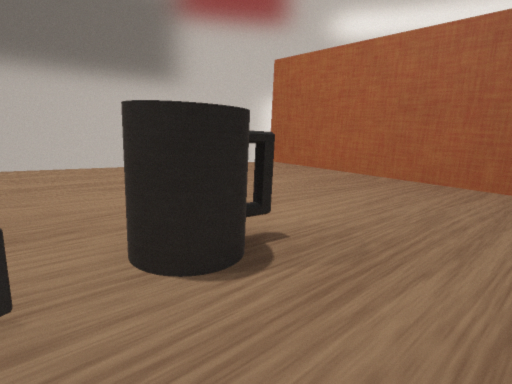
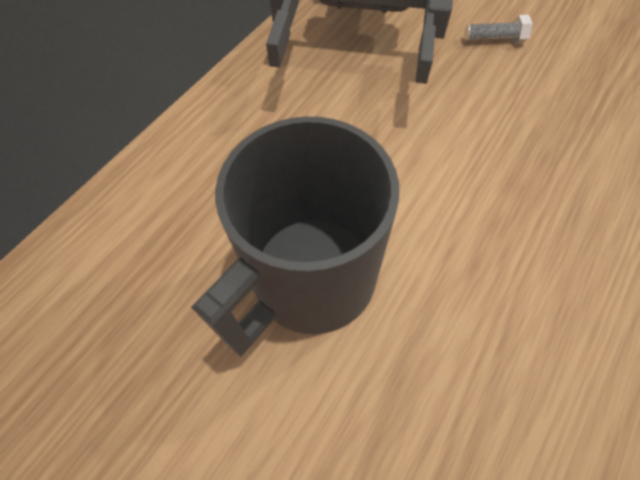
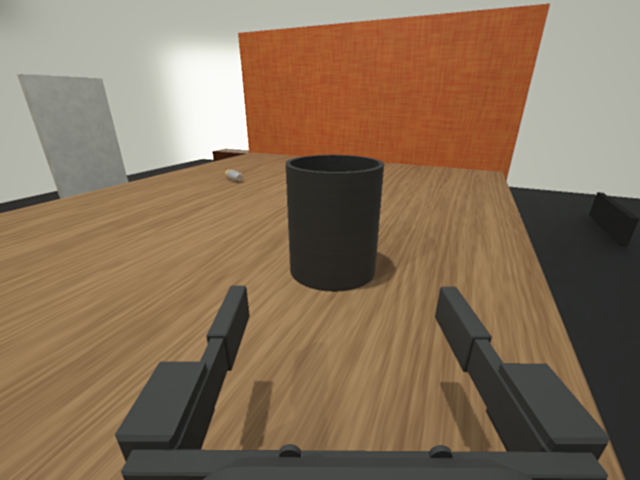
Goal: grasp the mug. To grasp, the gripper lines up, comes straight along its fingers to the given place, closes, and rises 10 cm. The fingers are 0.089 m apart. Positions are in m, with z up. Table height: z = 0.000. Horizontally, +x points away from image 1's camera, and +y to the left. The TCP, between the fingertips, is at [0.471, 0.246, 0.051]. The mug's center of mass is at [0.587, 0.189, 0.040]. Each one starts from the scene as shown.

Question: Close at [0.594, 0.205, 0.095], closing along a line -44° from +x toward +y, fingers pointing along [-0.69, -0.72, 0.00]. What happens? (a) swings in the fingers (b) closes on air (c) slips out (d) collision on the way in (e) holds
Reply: e

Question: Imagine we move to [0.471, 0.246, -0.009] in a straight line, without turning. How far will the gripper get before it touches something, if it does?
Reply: About 0.027 m

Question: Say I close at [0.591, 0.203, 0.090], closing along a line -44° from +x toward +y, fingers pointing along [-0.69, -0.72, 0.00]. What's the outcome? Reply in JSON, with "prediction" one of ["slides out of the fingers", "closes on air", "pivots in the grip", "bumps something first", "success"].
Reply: {"prediction": "success"}

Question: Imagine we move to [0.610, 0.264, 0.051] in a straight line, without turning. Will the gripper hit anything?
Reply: Yes.

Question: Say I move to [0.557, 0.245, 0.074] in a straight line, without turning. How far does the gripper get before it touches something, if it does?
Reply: All the way
